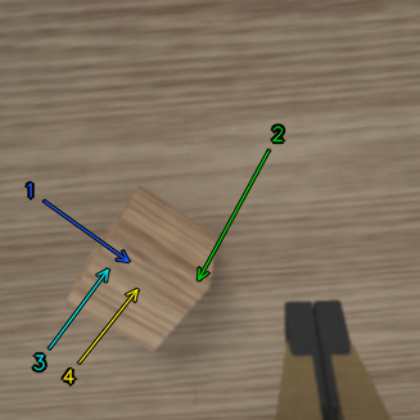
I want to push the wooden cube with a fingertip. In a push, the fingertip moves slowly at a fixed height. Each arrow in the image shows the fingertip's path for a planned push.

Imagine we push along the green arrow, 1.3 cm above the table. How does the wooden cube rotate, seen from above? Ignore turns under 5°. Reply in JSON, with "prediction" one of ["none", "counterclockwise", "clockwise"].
{"prediction": "clockwise"}
